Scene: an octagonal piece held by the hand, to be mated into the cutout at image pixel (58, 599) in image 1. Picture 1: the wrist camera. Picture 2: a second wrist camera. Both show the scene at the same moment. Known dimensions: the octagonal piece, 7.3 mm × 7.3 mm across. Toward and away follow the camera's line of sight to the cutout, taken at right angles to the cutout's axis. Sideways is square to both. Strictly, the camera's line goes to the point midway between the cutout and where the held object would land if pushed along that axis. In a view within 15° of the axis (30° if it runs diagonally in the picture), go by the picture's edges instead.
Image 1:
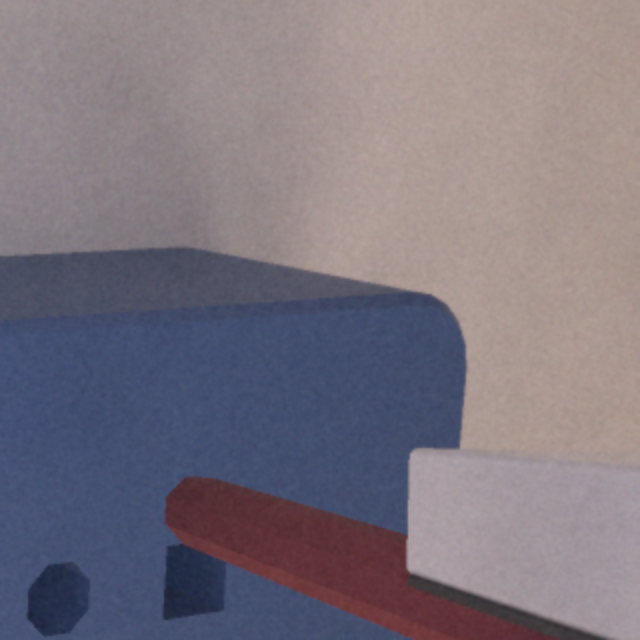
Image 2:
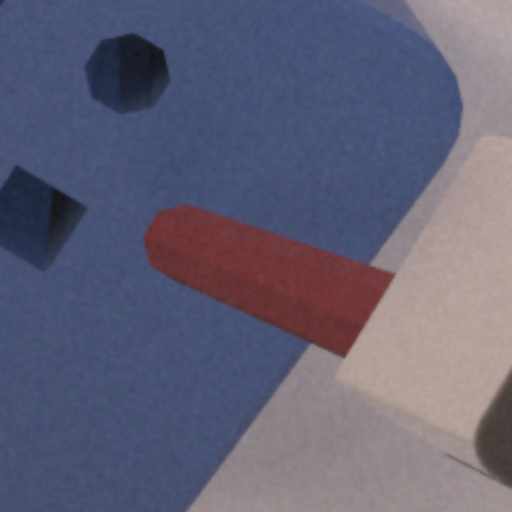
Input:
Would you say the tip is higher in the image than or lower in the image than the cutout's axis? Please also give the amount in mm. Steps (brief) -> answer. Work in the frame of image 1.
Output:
Tip at [197, 510], cutout at [58, 599]
Gap along the axis ≈ 10.3 mm
Pushed straight in, it lands at [136, 486]
Its miss has a component of 134.8 px up in the image
Scale that way ≈ 8.77 px/mm
Offset = 134.8 / 8.77 = 15.4 mm
So: higher, 15.4 mm
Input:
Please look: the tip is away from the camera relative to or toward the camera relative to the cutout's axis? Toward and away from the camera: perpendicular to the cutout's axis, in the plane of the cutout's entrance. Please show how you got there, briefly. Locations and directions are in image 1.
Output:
Image 1: tip at [197, 510], cutout at [58, 599]
Image 2: tip at [179, 241], cutout at [127, 73]
Let g be the gap along the axis, d the offset away from image 1's camera, and s the offset downward in image 1
s ≈ -15.4 mm
In image 1 it looks 8.9 mm out along the axis: 0.65 g + 0.76 d + 0.04 s = 8.9
In image 2 it looks 4.6 mm across the axis (right is positive): -0.86 d - 0.5 s = 4.6
Solving: g = 10.4 mm, d = 3.6 mm
So: away
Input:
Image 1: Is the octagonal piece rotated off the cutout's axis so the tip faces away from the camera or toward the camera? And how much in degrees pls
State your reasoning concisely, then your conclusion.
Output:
Tip at [197, 510]
30 mm back along its center line: [318, 553]
If it were straight, that would be at [412, 596]
The difference has a component of 85.2 px toward the camera
At about 7.72 px/mm, that's 85.2 / 7.72 = 11.0 mm
Its tail end leans asin(11.0 / 30) = 22° that way, so its tip points away from the camera
So: away, 22°
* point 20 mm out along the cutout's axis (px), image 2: [129, 127]
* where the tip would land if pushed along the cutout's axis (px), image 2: [175, 208]
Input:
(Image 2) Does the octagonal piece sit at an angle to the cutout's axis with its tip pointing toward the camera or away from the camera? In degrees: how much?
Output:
away, 11°
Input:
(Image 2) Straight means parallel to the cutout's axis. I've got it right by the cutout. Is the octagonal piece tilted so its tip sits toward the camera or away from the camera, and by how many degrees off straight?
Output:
Tip away from the camera, 11°
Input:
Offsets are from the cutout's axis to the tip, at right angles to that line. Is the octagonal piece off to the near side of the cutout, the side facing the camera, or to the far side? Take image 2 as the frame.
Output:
far
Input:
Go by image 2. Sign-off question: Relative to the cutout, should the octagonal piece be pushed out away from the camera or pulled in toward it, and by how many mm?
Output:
In toward the camera, 15.3 mm
